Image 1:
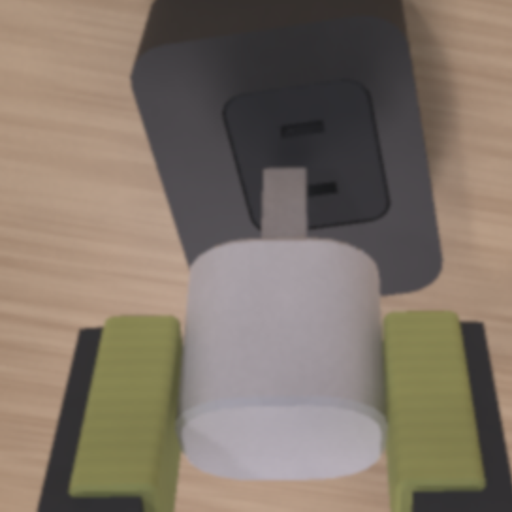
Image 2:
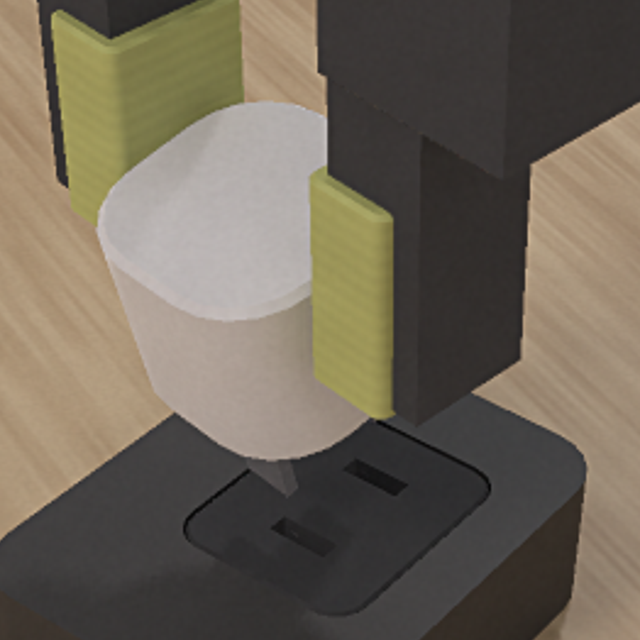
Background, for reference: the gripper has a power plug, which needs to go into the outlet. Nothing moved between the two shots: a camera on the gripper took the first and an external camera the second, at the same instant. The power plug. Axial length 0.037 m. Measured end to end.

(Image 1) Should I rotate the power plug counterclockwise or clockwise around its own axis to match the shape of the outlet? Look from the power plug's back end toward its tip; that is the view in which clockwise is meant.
counterclockwise
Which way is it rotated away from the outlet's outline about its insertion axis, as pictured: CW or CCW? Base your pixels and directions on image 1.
CW
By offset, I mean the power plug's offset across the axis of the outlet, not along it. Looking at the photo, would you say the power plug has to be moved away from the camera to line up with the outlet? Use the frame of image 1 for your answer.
No
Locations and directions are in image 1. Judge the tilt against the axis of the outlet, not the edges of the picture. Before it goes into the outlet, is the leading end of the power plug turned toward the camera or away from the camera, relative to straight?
toward
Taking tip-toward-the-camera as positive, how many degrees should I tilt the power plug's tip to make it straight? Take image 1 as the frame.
-16 degrees
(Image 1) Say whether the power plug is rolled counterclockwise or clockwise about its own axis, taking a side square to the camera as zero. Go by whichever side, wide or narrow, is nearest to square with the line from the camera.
counterclockwise
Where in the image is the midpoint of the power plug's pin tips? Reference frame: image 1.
[286, 192]
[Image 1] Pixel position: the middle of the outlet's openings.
[308, 160]
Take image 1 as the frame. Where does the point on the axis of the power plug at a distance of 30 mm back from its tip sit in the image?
[283, 388]
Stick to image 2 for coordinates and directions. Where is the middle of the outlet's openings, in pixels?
[340, 506]
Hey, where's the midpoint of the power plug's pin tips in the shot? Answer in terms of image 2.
[316, 443]
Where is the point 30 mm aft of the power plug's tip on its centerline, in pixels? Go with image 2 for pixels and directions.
[262, 252]
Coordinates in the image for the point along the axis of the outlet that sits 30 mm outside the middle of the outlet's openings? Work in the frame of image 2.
[347, 282]
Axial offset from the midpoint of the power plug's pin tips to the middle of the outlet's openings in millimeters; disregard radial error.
7.1 mm
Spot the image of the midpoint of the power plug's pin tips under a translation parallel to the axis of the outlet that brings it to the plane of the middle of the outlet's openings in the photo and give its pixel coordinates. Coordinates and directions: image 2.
[315, 493]
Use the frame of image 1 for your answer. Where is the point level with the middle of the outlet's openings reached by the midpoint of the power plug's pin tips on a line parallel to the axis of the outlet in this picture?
[287, 162]
